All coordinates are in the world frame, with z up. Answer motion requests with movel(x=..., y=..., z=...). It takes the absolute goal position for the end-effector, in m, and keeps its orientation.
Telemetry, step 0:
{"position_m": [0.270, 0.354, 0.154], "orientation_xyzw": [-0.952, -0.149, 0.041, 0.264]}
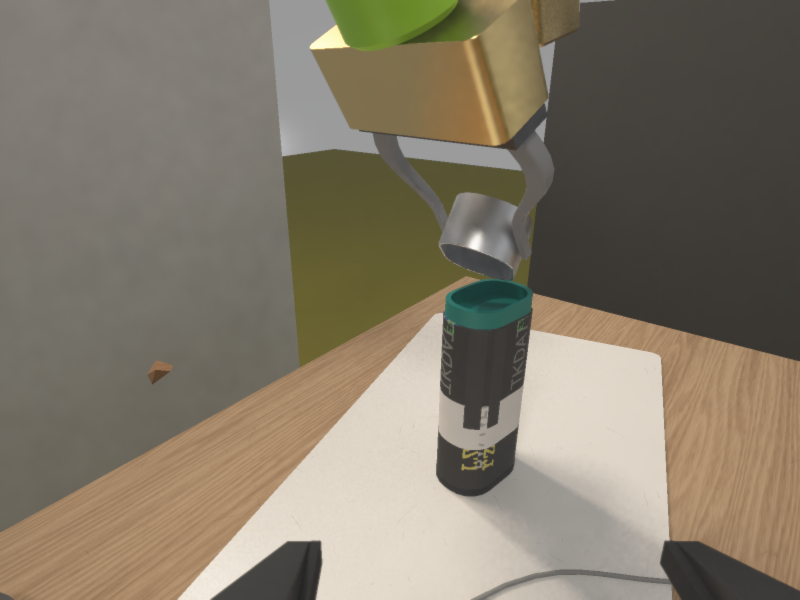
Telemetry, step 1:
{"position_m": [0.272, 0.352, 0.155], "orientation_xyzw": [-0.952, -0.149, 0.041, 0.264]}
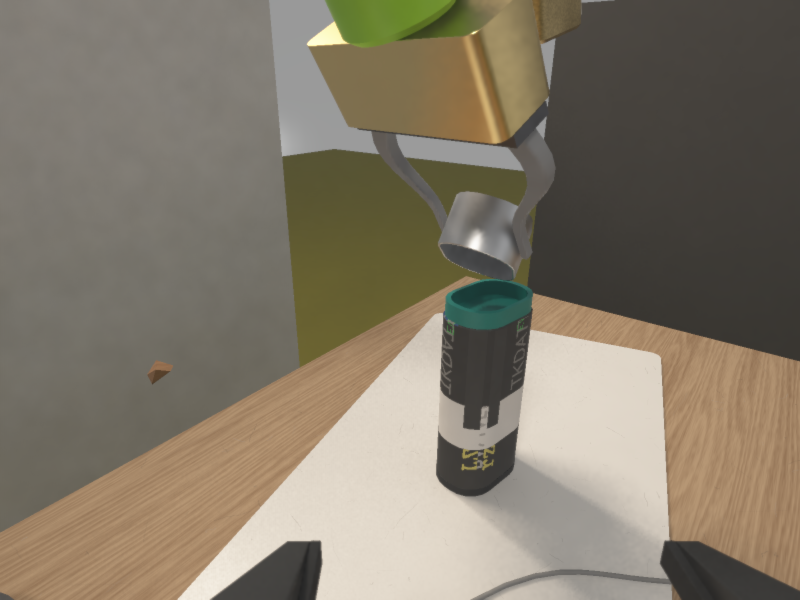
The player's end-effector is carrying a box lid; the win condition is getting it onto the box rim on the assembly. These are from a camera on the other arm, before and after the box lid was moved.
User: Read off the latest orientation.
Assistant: [-0.952, -0.149, 0.041, 0.264]

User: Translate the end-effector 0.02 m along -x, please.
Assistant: movel(x=0.252, y=0.352, z=0.155)
